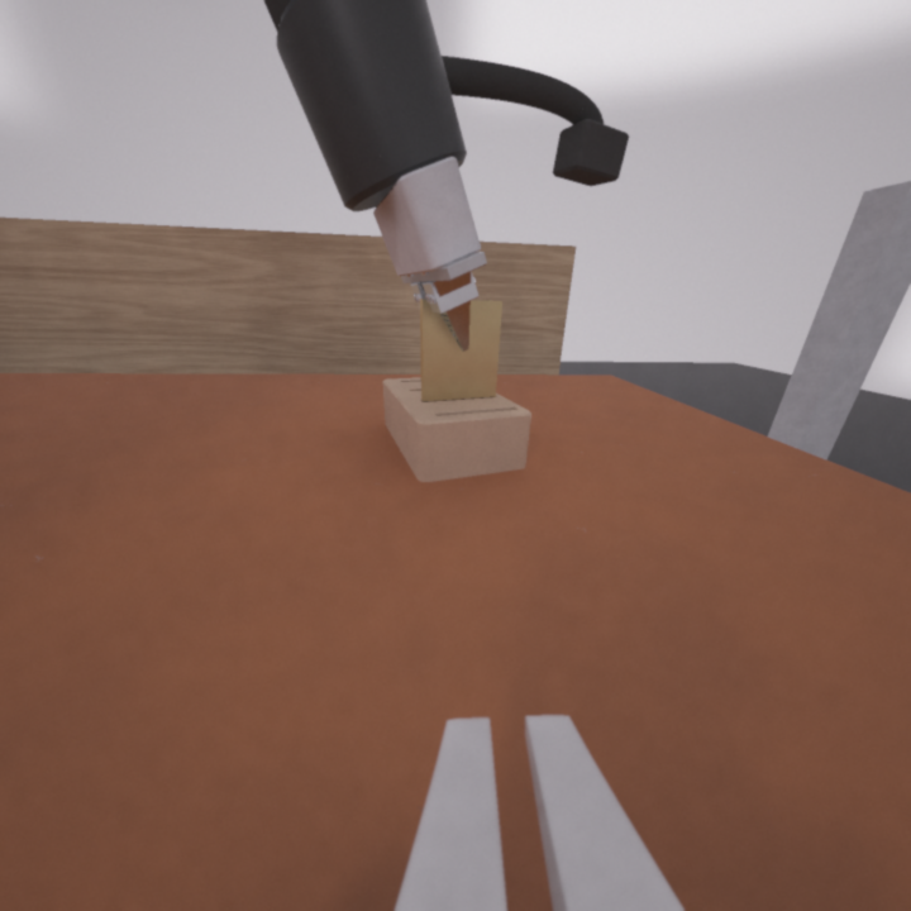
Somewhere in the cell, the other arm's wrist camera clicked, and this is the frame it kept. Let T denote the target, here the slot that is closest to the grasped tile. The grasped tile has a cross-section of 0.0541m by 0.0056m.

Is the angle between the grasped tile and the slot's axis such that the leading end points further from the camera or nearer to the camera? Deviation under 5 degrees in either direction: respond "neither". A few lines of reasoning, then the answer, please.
If it were straight, the grasped tile would be seen about 76° from end-on
It's seen about 76° from end-on
Its back end leans 76 - 76 = 0°
Final answer: neither

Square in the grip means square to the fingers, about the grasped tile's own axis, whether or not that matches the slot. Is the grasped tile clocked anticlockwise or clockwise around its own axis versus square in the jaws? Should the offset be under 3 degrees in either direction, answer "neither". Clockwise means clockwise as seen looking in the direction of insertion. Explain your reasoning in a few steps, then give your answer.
Across its leading end, its midline runs from (422, 400) to (494, 395)
Square in the fingers, that would run from (422, 400) to (494, 395)
So it's rolled about 0°
Final answer: neither

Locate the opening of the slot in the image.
(459, 398)

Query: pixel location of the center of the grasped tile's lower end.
(459, 398)

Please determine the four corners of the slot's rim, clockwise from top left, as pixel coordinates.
(420, 399), (492, 394), (496, 397), (422, 402)

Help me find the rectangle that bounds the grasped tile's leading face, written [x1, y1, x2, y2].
[421, 394, 495, 401]

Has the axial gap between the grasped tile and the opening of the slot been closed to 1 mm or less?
yes
